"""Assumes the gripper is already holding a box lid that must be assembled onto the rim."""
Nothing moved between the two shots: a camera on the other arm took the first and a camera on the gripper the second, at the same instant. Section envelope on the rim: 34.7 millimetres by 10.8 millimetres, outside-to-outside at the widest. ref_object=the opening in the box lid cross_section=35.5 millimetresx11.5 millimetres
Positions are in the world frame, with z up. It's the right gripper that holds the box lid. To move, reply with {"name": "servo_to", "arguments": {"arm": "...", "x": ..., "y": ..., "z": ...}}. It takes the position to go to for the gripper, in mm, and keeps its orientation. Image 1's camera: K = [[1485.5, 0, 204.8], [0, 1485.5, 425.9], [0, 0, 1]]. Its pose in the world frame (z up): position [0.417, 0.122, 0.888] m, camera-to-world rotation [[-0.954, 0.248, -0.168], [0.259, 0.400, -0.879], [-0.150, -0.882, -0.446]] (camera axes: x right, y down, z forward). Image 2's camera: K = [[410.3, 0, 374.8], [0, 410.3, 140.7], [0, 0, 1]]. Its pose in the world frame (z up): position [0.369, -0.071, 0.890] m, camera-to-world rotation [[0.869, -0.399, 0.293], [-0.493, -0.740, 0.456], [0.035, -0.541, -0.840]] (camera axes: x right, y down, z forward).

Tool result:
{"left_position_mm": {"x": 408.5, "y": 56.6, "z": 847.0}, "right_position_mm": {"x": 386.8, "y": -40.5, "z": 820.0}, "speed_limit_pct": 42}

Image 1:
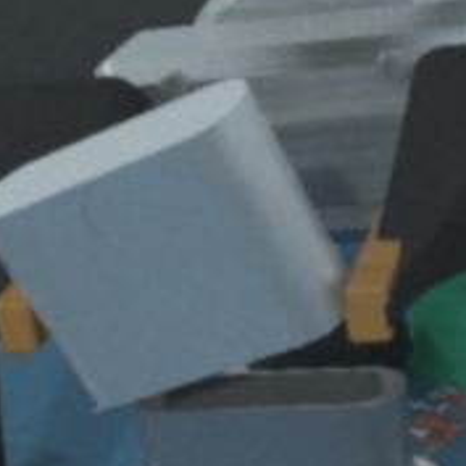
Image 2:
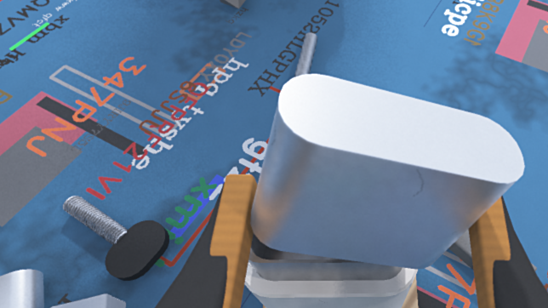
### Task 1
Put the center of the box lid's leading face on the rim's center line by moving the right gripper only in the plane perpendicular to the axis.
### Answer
{"name": "servo_to", "arguments": {"arm": "right", "x": 382.5, "y": -37.5, "z": 820.0}}
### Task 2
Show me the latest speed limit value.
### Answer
42%
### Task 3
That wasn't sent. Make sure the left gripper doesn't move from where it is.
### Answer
{"name": "servo_to", "arguments": {"arm": "left", "x": 408.5, "y": 56.6, "z": 847.0}}
